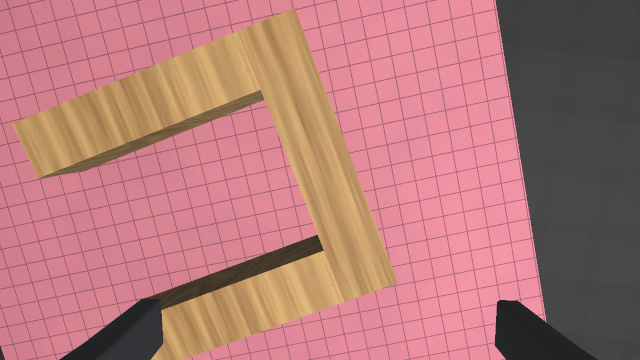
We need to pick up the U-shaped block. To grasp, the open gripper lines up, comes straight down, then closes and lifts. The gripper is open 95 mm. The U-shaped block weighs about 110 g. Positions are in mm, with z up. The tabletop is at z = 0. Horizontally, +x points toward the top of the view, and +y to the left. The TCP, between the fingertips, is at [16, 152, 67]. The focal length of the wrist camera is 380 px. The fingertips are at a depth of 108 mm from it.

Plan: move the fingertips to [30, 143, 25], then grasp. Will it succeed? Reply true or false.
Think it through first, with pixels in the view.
Open fingertips: [230, 234] and [473, 234]
Their height above the table: 25 mm
Way in: clear.
The fingers overlap it by 3 mm from their tips.
Width at the pads: 27 mm
Once gripped, the pads press on it about 20° from head-on.
Weight: about 110 g
Center of mass: [240, 189], 46 mm horizontally from the middle of where it's gripped
The pads can hold that.
Answer: true

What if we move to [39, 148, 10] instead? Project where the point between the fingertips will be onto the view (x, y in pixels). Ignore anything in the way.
[336, 206]

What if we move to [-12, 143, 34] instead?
[351, 350]

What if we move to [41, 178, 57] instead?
[241, 227]
